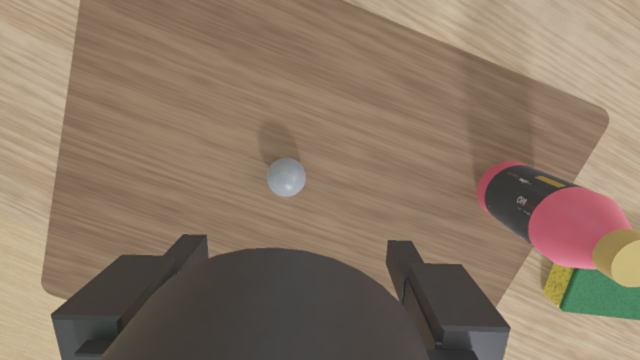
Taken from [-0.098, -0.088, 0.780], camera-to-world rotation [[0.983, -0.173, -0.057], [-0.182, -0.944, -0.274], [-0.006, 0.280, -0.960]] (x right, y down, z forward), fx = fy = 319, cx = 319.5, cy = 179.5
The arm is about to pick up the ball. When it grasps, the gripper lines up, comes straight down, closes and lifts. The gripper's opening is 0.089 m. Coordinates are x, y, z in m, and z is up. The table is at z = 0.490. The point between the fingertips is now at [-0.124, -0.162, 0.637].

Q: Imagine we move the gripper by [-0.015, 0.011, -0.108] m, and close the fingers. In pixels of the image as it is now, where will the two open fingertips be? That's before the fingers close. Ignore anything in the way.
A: [231, 173] and [340, 176]

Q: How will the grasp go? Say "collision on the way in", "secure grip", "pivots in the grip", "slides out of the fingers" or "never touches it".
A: never touches it

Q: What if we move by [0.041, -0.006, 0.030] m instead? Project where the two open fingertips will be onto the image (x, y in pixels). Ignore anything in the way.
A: [283, 278] and [502, 284]

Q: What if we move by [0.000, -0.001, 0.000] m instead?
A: [208, 248] and [386, 254]

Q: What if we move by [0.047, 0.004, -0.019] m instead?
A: [300, 210] and [464, 215]

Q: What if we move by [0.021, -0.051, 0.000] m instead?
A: [271, 323] and [436, 328]

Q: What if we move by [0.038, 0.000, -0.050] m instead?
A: [291, 199] and [430, 203]

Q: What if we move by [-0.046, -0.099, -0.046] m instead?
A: [206, 346] and [328, 349]

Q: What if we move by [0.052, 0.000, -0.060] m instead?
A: [313, 191] and [445, 194]

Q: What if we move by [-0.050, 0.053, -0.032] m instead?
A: [114, 148] and [274, 153]
